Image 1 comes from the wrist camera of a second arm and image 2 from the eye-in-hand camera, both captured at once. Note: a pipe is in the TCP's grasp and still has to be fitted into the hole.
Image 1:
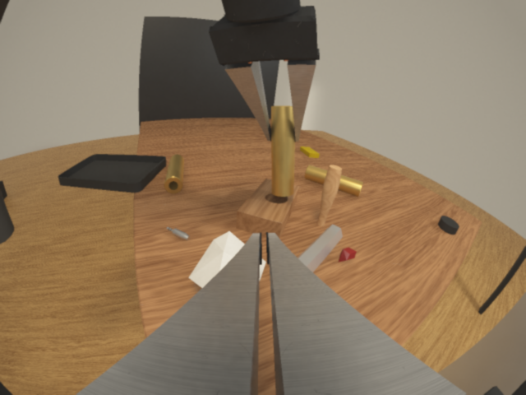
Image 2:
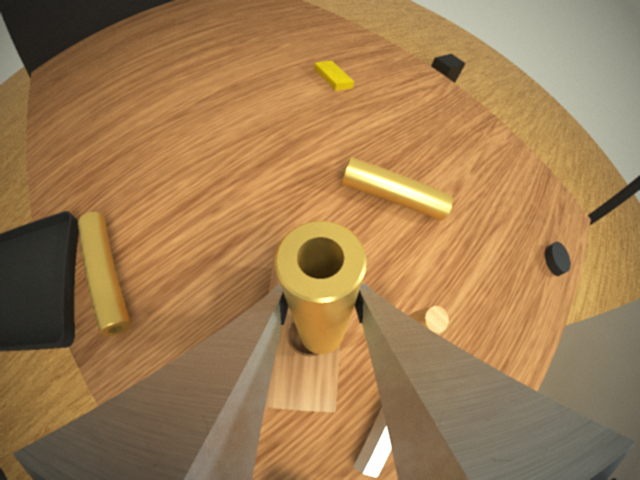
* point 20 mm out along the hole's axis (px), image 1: (278, 185)
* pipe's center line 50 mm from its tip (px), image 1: (283, 158)
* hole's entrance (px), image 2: (309, 333)
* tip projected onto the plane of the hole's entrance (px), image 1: (281, 198)
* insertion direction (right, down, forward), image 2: [-0.14, 0.43, 0.89]
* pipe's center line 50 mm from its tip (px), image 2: (321, 315)
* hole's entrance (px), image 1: (276, 197)
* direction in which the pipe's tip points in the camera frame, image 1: [0.01, 0.94, 0.34]
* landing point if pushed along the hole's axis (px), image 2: (320, 334)
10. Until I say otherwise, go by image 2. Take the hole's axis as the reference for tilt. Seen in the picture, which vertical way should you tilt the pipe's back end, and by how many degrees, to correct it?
Down, 6°
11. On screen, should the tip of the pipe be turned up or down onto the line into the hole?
up
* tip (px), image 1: (282, 192)
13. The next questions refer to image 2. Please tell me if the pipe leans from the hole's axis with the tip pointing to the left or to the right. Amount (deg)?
right, 9°
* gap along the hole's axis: 10.2 mm
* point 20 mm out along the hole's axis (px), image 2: (312, 330)
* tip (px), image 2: (322, 333)
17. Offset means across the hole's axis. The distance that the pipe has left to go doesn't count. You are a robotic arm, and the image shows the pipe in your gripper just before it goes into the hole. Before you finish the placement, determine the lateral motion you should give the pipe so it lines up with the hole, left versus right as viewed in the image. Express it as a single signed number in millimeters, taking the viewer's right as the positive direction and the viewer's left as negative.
-8.4 mm
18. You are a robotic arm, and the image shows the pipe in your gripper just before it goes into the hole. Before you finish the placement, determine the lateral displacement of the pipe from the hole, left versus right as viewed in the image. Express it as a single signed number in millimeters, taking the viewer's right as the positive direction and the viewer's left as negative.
+8.4 mm
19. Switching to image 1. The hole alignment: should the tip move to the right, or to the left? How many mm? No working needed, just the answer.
left, 8.2 mm
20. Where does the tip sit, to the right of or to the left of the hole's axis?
right
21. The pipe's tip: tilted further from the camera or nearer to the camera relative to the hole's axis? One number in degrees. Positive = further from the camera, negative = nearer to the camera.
-7
